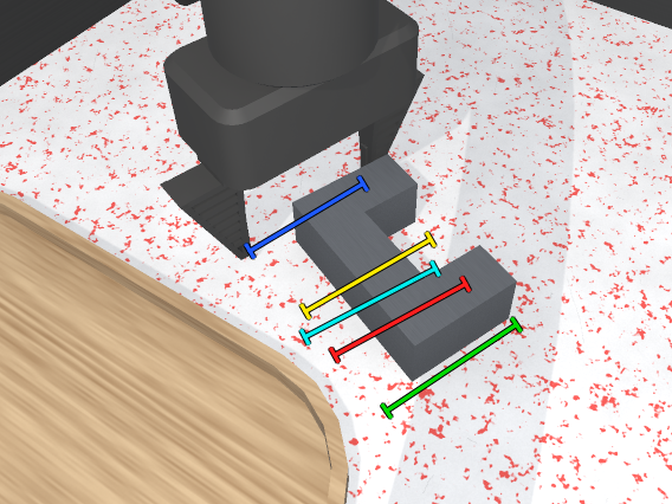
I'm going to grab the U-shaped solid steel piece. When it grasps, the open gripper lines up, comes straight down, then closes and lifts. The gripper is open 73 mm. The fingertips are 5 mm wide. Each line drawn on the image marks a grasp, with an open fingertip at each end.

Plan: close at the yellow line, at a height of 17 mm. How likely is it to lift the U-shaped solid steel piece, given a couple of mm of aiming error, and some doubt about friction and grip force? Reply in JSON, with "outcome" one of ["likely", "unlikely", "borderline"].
{"outcome": "likely"}
